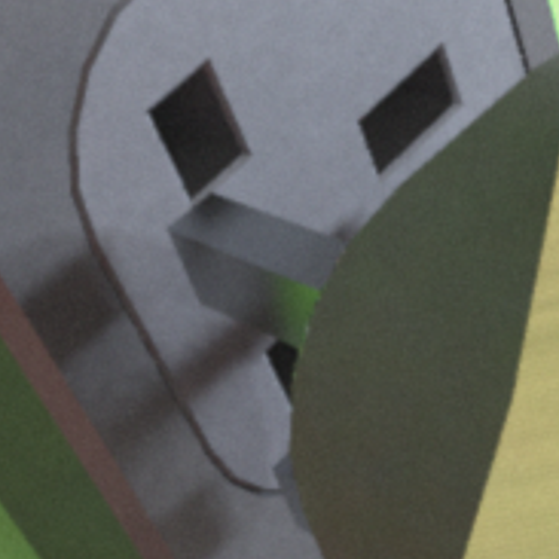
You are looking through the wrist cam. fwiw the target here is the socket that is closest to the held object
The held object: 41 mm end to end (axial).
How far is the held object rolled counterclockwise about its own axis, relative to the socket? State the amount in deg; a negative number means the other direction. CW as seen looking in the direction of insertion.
-3.2
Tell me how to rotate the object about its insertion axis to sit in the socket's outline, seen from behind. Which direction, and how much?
Counterclockwise, 3.2 degrees
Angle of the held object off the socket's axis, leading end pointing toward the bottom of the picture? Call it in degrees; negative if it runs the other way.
0.1
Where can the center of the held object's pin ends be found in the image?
(344, 287)
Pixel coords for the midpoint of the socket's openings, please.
(345, 175)
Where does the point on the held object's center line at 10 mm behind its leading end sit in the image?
(447, 328)
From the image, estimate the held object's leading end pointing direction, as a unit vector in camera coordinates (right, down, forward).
[-0.68, -0.31, 0.67]
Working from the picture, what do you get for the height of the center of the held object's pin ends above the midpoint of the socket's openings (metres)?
0.0033 m
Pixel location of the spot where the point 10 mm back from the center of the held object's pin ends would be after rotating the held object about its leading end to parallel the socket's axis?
(447, 328)
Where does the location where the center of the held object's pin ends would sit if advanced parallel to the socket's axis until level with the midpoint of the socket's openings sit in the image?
(313, 274)
